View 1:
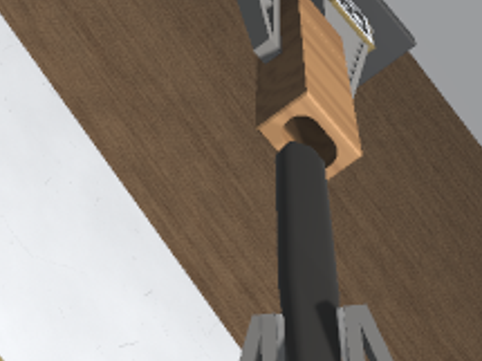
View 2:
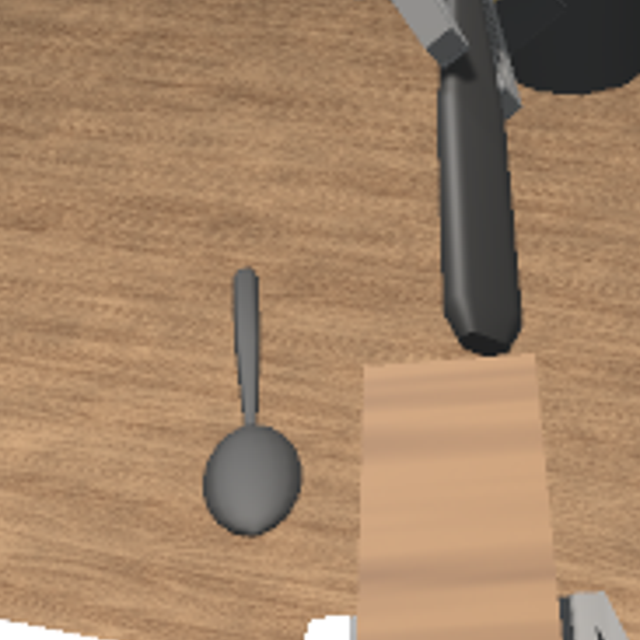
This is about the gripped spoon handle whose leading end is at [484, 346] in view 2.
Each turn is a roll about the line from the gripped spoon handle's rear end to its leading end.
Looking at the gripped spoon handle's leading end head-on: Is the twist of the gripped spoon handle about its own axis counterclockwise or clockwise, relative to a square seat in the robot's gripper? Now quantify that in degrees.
Counterclockwise, 26°
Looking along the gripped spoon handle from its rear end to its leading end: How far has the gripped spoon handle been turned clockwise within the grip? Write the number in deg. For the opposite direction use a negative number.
26
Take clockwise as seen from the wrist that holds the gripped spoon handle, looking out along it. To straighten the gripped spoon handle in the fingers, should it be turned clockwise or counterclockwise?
Counterclockwise
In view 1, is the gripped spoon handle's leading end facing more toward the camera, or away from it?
Away
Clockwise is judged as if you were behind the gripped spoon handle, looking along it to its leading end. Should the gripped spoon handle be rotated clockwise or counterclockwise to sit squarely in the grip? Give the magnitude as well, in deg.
Counterclockwise, 26°
